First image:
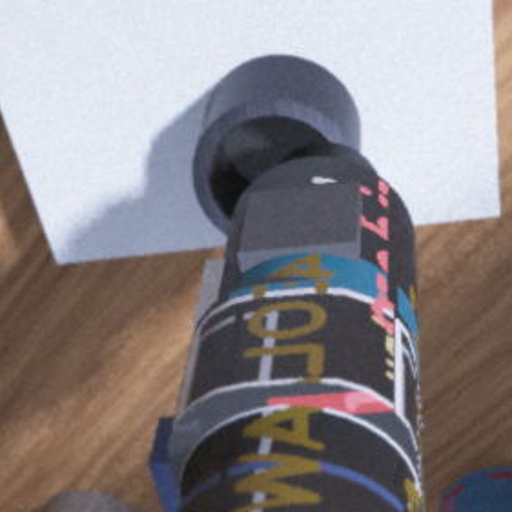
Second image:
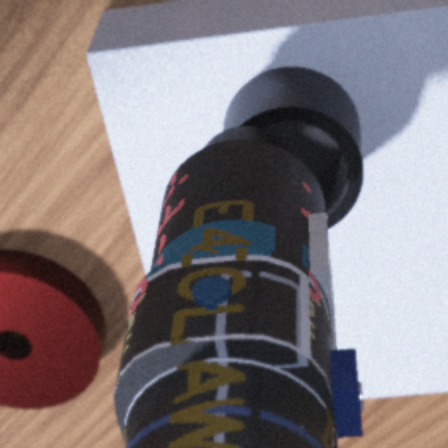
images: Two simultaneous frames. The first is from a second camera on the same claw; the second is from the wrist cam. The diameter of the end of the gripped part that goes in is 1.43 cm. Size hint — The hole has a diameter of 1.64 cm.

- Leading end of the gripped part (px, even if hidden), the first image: [326, 192]
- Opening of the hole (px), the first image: [276, 180]
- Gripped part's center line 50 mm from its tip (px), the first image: [303, 457]
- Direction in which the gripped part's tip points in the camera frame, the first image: [0.04, -0.70, 0.72]
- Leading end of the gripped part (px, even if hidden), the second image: [246, 170]
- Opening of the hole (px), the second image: [290, 176]
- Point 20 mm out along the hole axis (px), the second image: [289, 253]
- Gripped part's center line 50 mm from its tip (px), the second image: [231, 403]
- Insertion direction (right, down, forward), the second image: [0.03, -0.70, 0.72]
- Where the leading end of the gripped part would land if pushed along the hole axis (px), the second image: [246, 168]
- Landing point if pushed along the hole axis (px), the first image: [326, 190]
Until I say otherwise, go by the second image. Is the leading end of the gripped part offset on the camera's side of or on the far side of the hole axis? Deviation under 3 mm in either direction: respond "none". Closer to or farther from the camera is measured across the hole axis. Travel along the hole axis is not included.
none
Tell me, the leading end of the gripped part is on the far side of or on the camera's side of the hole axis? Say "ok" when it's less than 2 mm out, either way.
ok
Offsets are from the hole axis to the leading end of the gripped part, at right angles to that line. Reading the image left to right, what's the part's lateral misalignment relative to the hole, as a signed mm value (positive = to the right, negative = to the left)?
-6.4 mm
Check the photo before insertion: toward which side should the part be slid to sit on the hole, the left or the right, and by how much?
The right, 6.4 mm
